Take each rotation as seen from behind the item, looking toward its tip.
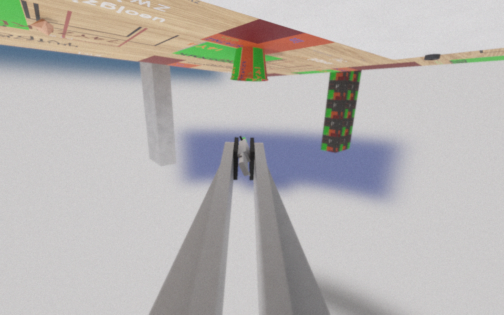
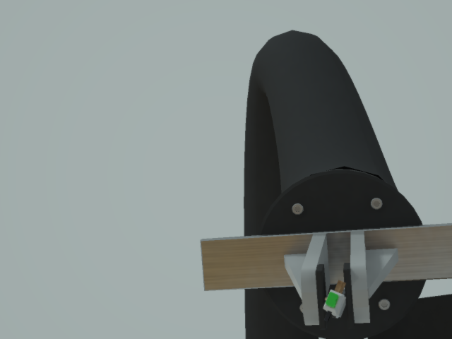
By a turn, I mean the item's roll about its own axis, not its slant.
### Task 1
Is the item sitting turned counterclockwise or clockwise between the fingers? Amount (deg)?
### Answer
counterclockwise, 25.7°
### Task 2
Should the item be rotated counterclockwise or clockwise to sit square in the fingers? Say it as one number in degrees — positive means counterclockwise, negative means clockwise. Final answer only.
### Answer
-25.7
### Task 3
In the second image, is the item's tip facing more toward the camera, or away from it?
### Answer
toward
